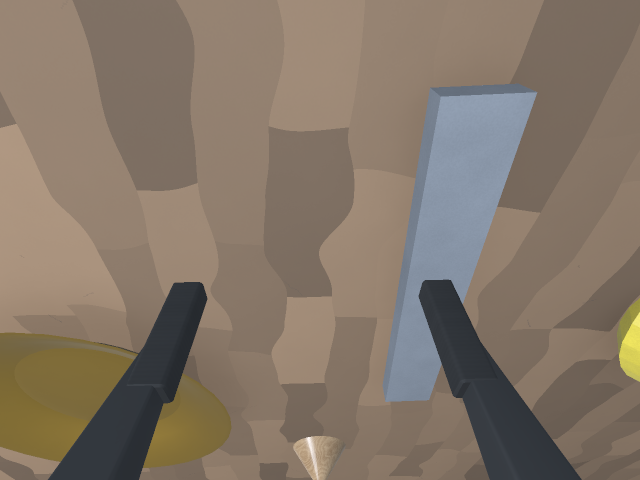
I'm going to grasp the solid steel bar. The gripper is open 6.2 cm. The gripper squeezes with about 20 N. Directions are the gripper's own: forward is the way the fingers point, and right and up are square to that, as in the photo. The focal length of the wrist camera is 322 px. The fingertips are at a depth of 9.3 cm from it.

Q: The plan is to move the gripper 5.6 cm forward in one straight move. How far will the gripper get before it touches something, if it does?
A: All the way

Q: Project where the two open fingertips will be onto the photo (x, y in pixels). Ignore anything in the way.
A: (239, 193) and (385, 193)

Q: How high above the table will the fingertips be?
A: 1.4 cm

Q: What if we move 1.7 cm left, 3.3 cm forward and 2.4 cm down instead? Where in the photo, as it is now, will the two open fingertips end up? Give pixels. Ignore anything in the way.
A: (198, 272) and (348, 271)

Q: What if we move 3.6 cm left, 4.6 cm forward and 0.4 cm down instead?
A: (146, 213) and (299, 212)

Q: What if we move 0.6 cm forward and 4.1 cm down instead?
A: (232, 354) and (394, 351)
